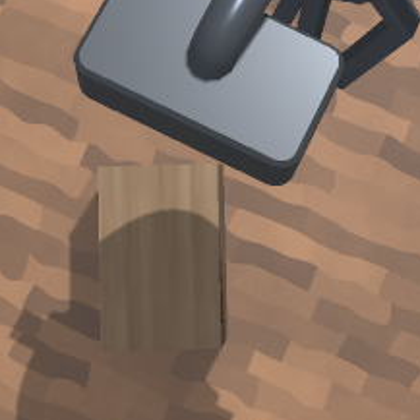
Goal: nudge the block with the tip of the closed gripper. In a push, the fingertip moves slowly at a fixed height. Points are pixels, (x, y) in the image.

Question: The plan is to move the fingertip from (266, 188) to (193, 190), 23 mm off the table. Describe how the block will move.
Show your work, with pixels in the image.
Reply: In the image, it goes mostly left.
The center of mass is at (164, 254).
The push's line passes above the center of mass.
Pushing left, above the center of mass, turns it counterclockwise.
Answer: It slides, and turns counterclockwise by about 20° (seen from above).
